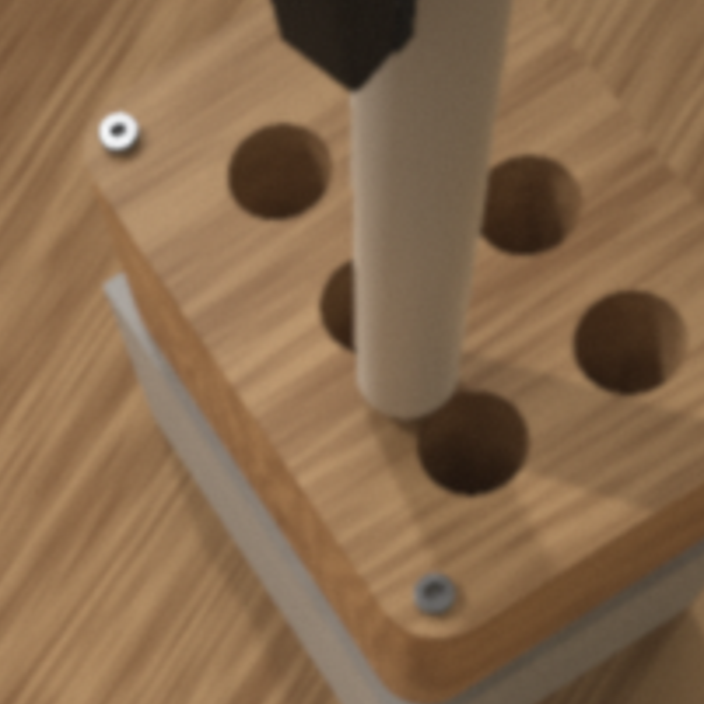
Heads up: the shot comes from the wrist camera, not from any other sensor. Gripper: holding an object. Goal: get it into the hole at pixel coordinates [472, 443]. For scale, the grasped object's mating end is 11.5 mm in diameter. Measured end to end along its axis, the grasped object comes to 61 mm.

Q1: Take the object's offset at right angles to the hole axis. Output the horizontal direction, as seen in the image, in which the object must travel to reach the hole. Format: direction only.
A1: right

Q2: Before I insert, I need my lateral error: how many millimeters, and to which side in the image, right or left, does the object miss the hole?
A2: 8.3 mm, left

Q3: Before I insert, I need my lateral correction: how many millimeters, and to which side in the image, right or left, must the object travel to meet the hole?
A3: 8.3 mm, right

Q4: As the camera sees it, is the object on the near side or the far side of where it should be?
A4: the far side
